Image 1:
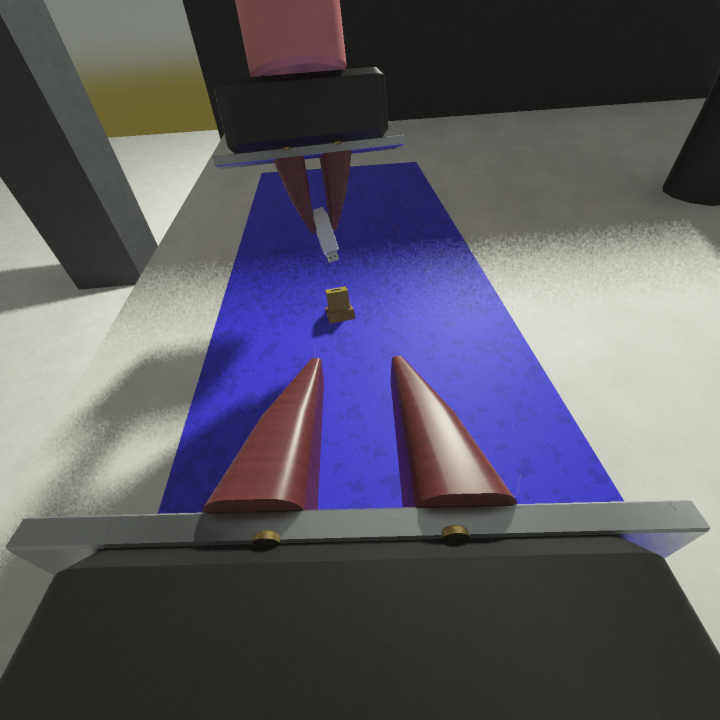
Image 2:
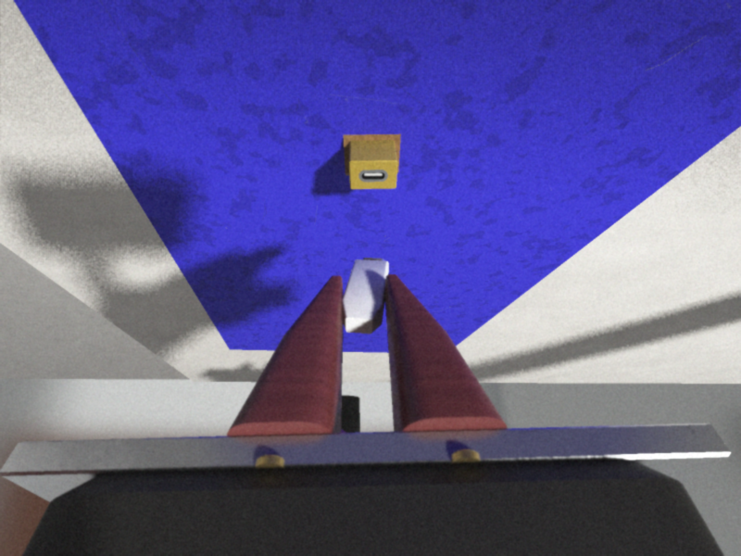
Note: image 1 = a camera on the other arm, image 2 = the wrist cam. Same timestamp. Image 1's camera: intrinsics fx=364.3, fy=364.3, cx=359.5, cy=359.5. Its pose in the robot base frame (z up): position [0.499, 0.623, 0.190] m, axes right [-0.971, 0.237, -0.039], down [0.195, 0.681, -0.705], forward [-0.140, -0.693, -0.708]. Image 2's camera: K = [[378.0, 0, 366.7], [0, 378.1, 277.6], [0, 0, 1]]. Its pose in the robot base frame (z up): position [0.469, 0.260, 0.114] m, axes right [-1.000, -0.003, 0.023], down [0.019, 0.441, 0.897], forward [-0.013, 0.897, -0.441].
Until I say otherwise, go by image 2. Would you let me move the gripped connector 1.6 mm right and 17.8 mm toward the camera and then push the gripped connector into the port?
No. Tilt the gripped connector's rear end 7 deg right and 17 deg away from the camera, pivoting on its tip. Then make that move, and push it straight in.

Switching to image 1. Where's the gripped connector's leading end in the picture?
[334, 261]

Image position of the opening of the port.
[336, 289]

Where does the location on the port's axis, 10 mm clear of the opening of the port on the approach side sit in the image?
[334, 278]

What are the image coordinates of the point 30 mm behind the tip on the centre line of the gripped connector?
[321, 221]

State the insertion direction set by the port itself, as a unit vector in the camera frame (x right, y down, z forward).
[0.11, 0.88, 0.46]

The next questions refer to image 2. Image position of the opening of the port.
[373, 175]

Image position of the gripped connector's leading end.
[373, 260]

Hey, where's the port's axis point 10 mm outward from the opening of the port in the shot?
[374, 190]

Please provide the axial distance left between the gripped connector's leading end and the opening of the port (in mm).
27.0 mm

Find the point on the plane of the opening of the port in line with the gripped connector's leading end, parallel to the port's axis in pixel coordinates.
[371, 215]

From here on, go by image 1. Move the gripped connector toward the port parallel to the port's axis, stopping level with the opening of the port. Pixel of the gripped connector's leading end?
[339, 295]

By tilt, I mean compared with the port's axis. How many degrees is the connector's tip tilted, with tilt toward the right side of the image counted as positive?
10°
